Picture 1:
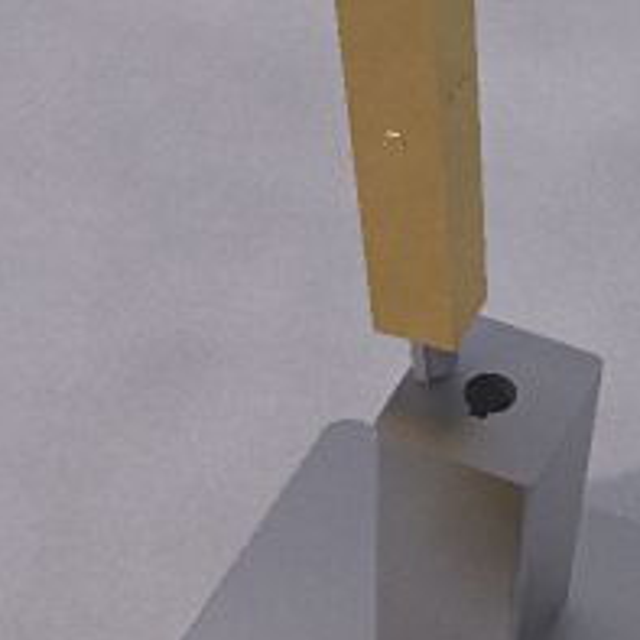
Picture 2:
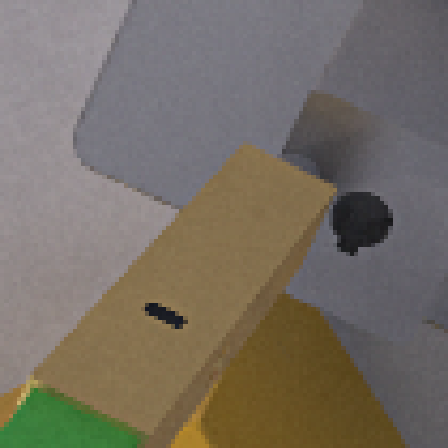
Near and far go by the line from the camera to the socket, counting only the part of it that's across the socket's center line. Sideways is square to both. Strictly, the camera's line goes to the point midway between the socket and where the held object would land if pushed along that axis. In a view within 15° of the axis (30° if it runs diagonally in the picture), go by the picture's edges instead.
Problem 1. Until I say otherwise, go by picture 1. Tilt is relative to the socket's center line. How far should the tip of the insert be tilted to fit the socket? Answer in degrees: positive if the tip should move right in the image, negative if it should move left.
-5°
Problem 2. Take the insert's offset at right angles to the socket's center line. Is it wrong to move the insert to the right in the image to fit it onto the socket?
No
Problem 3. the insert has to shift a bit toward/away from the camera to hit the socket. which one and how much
toward, 2.8 mm
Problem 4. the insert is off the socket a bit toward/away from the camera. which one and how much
away, 2.8 mm
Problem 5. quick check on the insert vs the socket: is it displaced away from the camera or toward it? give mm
away from the camera, 2.8 mm
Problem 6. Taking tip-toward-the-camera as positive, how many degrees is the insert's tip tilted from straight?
2 degrees
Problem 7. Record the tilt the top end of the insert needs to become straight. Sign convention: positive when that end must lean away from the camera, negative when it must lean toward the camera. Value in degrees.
-2°
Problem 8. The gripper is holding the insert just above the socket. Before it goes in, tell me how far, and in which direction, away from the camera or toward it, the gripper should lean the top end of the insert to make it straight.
2 degrees, toward the camera
